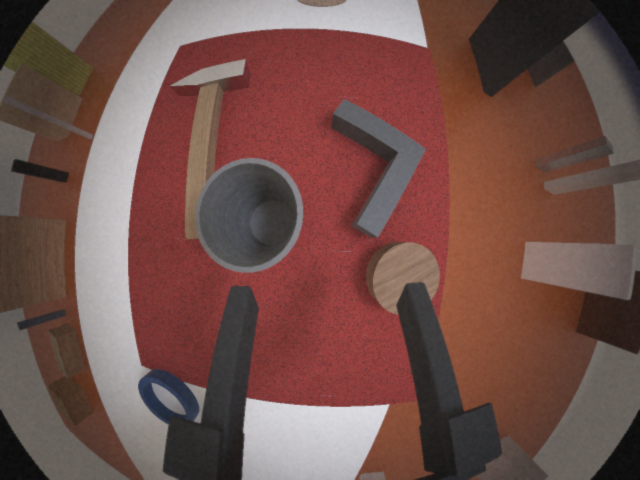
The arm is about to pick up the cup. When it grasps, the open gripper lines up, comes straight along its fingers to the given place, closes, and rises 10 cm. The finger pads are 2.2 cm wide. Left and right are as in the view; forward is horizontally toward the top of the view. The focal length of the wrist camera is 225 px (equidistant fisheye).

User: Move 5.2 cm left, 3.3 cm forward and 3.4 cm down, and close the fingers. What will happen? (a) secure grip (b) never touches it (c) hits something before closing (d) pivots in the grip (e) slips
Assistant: a

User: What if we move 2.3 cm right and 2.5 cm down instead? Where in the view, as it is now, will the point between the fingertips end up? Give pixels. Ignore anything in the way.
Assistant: [361, 286]

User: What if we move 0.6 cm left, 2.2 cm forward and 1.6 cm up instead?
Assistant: [318, 259]
